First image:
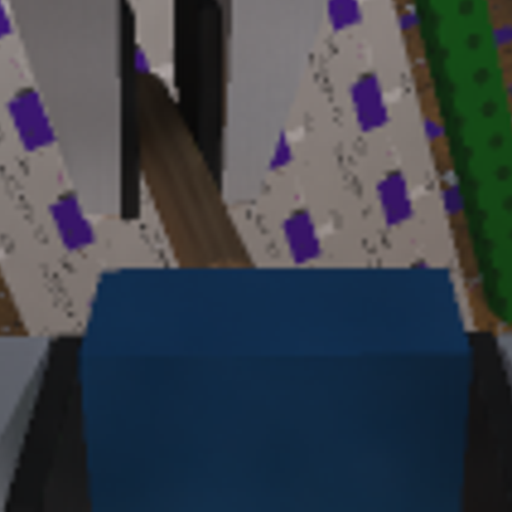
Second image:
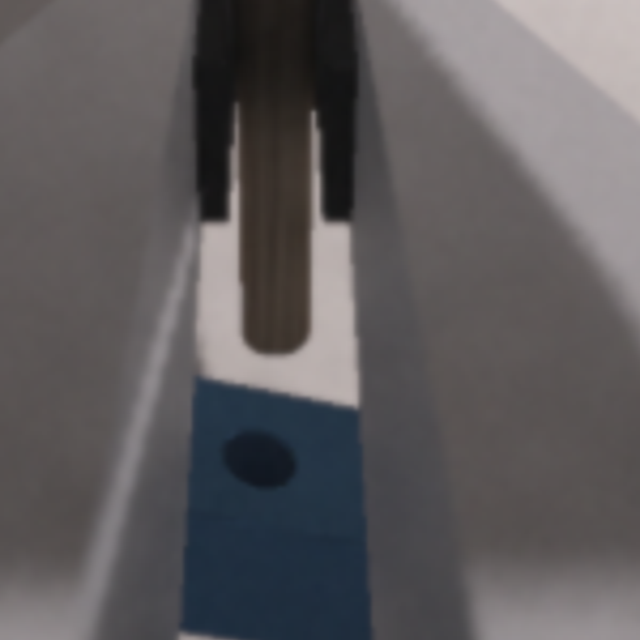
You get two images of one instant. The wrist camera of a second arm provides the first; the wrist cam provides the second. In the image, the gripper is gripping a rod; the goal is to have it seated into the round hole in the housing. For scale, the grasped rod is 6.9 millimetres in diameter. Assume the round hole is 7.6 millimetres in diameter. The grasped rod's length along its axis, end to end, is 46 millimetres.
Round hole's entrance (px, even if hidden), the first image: (249,363)
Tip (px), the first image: (227,291)
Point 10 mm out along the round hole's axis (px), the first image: (251,312)
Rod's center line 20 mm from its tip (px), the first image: (185,196)
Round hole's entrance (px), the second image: (259,457)
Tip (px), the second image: (275,330)
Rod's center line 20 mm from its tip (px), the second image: (275,169)
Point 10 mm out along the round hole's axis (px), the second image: (284,382)
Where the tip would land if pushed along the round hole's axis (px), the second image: (237,450)
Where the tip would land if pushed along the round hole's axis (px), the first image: (222,367)
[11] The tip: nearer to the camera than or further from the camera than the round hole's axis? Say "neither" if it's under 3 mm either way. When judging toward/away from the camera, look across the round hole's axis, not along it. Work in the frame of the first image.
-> neither
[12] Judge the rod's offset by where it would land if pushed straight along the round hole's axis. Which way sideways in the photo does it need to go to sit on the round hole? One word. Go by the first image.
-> right
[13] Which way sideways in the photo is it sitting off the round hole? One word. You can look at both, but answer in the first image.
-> left
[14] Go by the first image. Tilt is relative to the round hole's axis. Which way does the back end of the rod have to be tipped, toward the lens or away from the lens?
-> Away from the lens
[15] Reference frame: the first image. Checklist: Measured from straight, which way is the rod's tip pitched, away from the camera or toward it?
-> The tip is pitched 6° away from the camera.
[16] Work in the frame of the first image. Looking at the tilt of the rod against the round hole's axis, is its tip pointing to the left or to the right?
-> Right
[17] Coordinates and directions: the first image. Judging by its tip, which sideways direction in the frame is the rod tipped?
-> Right
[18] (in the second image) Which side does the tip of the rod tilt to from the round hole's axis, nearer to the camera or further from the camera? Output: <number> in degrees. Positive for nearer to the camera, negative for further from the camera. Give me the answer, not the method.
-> -10
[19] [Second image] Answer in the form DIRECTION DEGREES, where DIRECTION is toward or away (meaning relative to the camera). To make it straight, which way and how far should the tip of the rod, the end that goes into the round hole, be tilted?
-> toward 10
